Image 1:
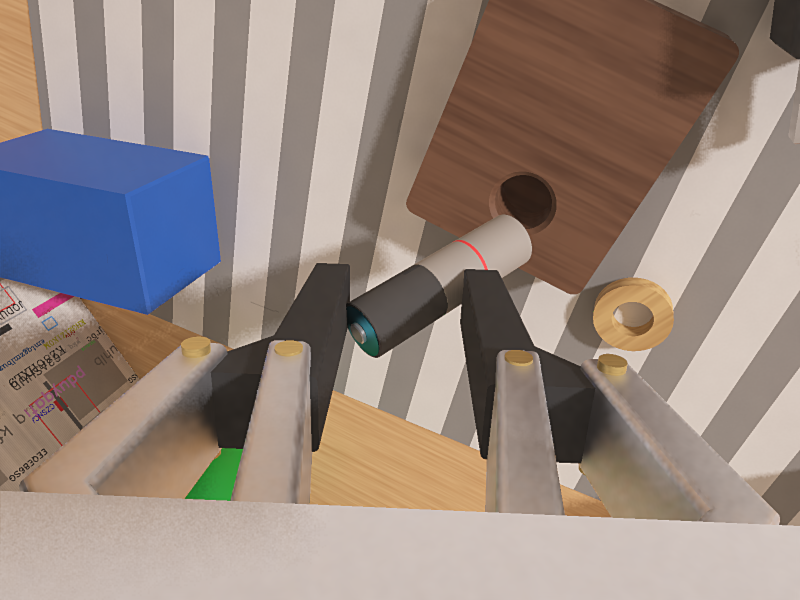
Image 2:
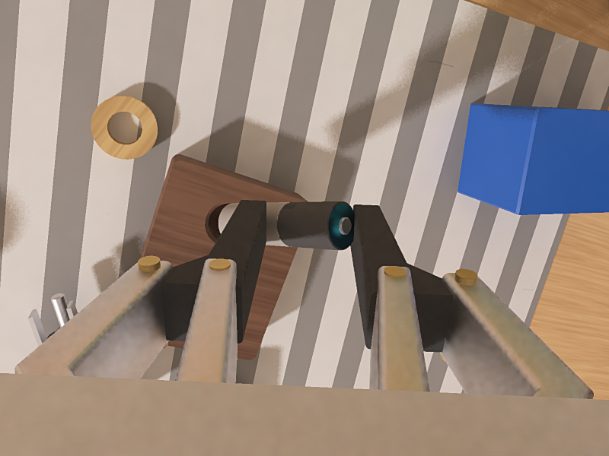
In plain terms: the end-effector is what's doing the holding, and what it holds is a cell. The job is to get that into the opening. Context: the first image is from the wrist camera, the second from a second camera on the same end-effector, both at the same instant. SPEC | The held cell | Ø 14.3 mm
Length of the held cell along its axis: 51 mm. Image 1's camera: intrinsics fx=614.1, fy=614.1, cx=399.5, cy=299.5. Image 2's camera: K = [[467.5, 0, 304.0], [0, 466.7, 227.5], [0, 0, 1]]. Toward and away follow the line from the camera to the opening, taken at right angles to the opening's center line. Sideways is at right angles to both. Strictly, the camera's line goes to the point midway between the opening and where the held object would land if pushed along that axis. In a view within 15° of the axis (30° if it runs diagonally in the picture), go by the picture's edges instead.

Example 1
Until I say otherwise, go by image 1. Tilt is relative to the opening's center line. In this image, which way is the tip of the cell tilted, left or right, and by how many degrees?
Right, 26 degrees
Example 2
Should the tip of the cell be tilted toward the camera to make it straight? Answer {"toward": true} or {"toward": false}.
{"toward": false}
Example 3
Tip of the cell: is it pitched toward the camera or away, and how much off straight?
Toward, 22°
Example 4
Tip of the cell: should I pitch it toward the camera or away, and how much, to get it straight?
Away, 22°
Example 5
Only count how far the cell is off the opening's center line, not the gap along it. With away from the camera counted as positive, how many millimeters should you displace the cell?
-4.3 mm
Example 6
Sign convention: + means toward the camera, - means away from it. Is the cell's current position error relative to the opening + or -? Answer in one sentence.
The error is -.
